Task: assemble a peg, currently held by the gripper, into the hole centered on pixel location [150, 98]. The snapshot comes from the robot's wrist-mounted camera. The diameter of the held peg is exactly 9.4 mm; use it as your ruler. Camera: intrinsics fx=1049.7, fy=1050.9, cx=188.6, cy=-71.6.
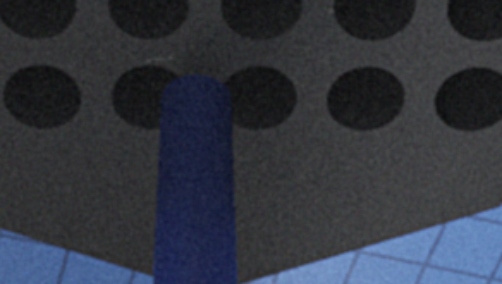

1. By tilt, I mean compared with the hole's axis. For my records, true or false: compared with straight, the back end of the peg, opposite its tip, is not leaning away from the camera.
False
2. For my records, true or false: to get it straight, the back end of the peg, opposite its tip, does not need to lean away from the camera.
True
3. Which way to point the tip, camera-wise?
Away from the camera.
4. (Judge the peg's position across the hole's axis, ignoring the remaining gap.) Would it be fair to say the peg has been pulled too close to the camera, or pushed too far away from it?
pulled
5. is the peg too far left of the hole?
no
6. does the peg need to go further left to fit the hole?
yes
